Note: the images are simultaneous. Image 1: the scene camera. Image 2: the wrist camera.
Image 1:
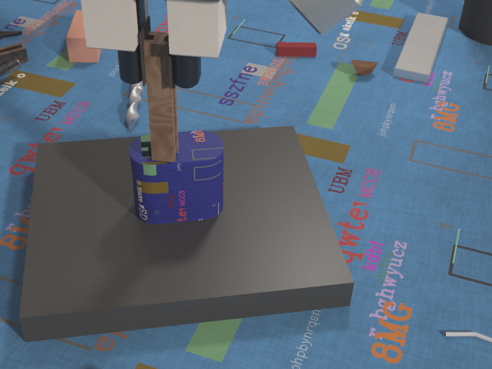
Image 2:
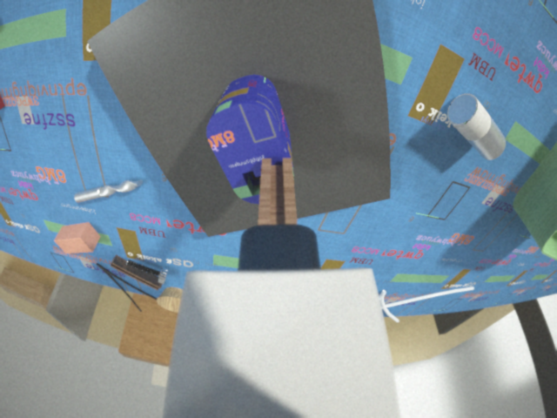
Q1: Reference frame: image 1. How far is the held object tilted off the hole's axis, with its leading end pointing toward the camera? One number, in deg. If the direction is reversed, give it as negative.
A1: 0
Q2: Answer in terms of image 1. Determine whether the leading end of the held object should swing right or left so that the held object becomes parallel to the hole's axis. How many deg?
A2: 0°
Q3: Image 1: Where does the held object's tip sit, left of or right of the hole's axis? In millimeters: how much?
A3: Right, 6 mm
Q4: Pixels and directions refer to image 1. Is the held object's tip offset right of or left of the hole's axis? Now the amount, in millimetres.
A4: Right, 6 mm
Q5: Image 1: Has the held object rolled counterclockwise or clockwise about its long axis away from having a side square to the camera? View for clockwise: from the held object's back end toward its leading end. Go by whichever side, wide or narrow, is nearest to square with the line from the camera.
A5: Clockwise
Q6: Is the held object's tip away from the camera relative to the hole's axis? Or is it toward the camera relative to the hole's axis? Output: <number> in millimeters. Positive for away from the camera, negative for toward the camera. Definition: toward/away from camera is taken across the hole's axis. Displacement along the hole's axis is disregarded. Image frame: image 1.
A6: -9
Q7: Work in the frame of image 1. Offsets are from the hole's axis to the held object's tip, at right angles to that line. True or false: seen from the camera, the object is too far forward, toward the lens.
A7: True
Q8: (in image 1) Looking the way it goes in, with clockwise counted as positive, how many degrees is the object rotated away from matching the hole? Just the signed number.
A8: +16
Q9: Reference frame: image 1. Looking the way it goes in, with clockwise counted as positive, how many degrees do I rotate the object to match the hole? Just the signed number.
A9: -16
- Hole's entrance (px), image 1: [154, 148]
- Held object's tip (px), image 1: [165, 154]
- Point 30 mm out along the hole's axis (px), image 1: [151, 101]
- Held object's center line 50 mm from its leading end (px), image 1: [160, 72]
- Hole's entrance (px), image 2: [261, 181]
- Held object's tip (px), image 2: [277, 170]
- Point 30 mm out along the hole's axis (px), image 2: [258, 232]
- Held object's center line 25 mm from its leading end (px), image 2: [277, 211]
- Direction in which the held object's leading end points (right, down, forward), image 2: [-0.01, -0.70, 0.71]
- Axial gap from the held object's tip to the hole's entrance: 2 mm
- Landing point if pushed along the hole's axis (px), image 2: [277, 167]
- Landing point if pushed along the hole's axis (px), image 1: [165, 157]
